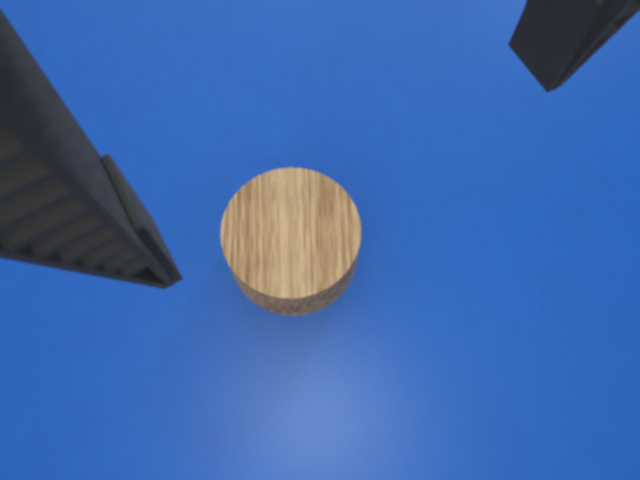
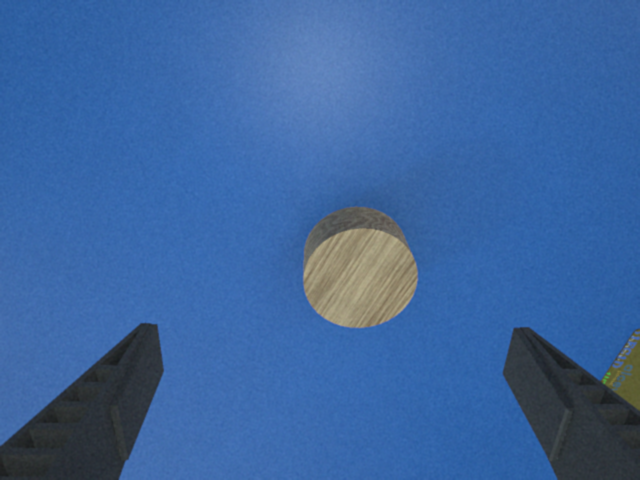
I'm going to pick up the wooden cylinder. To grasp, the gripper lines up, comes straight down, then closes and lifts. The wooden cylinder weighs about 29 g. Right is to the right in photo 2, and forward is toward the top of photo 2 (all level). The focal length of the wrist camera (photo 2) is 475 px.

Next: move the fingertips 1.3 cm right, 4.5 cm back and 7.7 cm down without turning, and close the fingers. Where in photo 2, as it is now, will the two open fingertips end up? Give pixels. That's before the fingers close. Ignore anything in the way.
(246, 320) and (458, 323)

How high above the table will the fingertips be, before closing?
1.3 cm

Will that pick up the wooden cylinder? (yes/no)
no
